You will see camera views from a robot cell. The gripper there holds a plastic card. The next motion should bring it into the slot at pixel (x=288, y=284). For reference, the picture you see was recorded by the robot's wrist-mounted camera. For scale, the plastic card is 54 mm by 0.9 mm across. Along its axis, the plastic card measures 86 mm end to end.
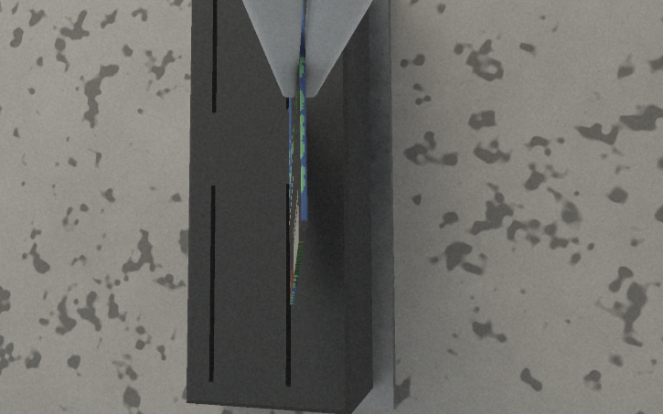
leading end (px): (291, 202)
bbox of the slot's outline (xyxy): [285, 187, 290, 383]
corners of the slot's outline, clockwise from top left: (286, 187), (290, 187), (290, 383), (285, 383)
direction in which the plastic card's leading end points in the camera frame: [-0.01, 0.32, 0.95]
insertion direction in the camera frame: [0.29, 0.09, 0.95]
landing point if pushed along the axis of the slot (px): (297, 203)
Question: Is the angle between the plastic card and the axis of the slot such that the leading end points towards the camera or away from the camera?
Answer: away
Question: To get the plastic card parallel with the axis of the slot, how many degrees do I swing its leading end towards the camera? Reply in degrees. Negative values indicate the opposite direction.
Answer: +17
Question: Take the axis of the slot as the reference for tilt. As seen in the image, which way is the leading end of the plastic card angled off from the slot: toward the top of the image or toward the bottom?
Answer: bottom
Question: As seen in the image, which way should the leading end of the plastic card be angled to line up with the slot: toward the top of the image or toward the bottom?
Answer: top
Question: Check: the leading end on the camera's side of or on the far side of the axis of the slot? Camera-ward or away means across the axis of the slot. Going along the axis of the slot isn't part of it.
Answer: camera's side
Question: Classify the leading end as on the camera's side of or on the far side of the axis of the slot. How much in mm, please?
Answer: camera's side, 3.1 mm
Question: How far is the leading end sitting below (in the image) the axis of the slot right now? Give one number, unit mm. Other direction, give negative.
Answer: -21.7
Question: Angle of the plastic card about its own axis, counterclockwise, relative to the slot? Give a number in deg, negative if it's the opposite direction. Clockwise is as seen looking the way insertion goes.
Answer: +2
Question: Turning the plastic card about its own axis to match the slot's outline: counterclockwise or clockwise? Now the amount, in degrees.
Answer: clockwise, 2°
